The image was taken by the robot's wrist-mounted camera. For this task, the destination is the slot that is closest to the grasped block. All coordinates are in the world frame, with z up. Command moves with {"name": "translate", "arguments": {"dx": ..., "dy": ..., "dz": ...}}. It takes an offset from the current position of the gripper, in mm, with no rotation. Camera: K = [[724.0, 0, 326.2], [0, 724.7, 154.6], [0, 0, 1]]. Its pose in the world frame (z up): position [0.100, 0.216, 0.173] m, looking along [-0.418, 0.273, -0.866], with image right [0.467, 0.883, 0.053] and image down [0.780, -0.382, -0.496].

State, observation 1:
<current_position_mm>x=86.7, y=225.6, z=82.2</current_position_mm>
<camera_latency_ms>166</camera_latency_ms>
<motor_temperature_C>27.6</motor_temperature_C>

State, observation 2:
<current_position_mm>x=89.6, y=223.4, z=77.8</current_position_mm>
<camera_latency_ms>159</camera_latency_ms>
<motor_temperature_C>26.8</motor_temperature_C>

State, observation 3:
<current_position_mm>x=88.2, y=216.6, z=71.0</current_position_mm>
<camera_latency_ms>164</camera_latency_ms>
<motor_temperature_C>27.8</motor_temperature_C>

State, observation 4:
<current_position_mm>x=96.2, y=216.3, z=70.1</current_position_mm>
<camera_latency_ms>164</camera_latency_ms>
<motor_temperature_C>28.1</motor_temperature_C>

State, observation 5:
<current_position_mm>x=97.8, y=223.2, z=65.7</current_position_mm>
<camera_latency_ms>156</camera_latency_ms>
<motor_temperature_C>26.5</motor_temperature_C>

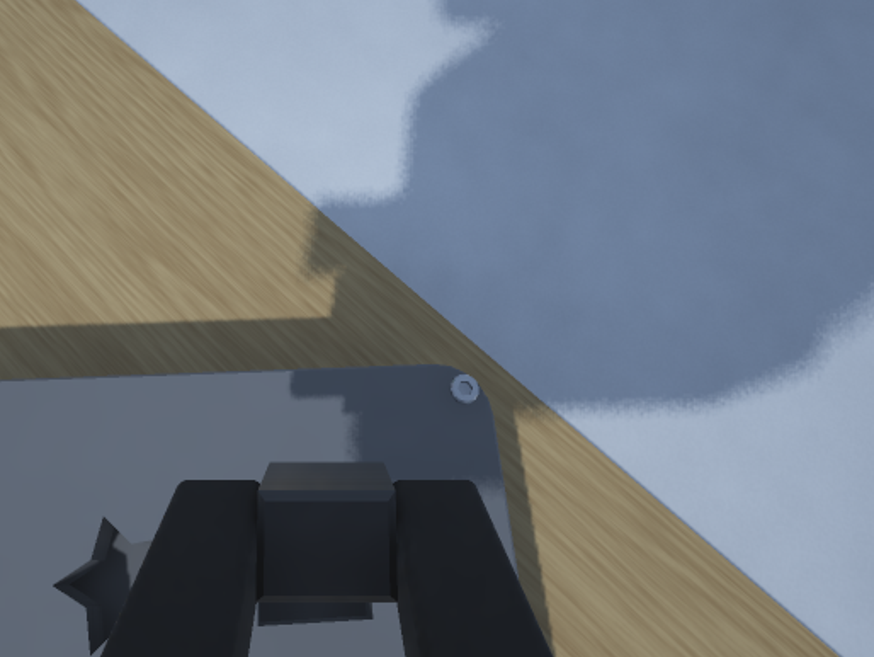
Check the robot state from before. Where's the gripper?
x=97.8, y=223.2, z=65.7
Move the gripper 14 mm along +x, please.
{"name": "translate", "arguments": {"dx": 14.0, "dy": 0.0, "dz": 0.0}}
